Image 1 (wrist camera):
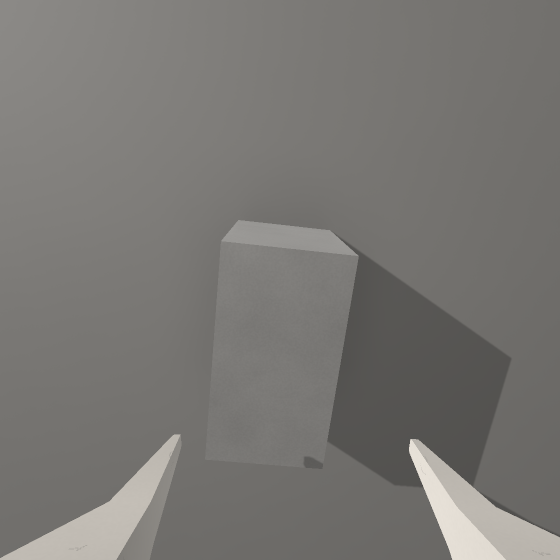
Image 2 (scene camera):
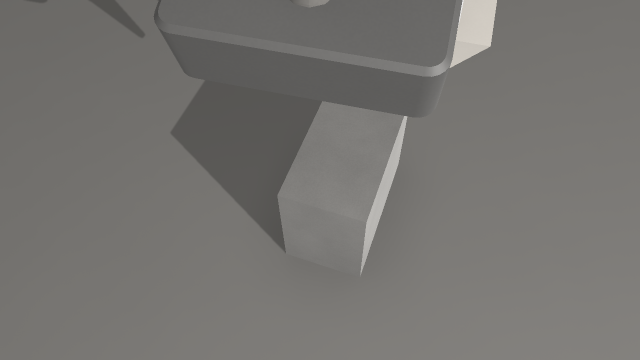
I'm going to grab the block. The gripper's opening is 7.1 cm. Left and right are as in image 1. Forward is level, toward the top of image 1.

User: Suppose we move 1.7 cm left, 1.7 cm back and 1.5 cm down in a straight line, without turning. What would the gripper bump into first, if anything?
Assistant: Nothing
